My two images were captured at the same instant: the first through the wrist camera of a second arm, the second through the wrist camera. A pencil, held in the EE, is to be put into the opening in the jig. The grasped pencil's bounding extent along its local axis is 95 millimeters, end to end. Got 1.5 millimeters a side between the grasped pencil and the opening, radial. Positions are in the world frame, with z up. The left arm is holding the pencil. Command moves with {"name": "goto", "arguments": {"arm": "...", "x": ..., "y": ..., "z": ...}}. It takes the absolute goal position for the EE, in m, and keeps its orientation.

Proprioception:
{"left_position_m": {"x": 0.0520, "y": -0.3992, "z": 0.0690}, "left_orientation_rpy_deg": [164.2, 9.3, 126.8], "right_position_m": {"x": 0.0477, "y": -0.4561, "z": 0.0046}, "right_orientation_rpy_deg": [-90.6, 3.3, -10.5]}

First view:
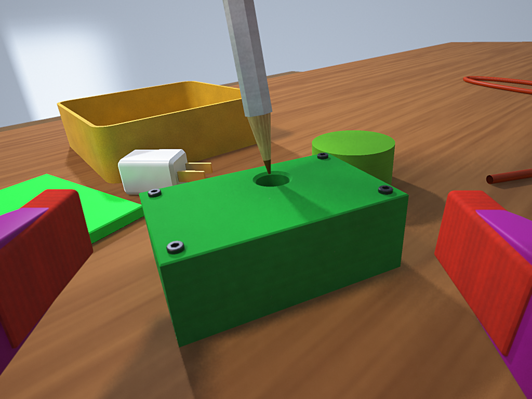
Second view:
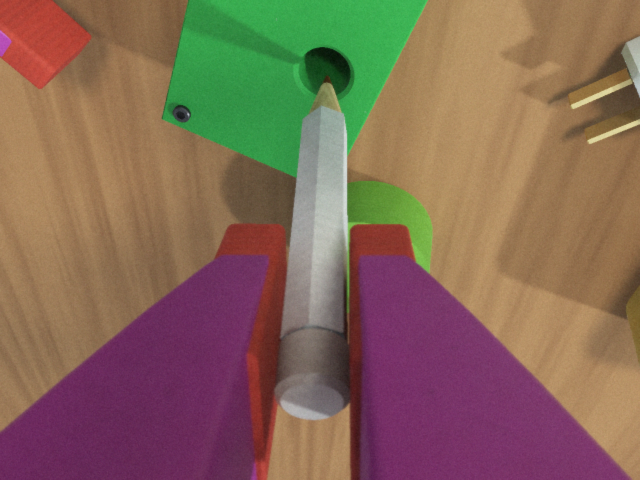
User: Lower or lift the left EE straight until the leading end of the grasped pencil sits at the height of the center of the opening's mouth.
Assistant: {"name": "goto", "arguments": {"arm": "left", "x": 0.0520, "y": -0.3992, "z": 0.0672}}
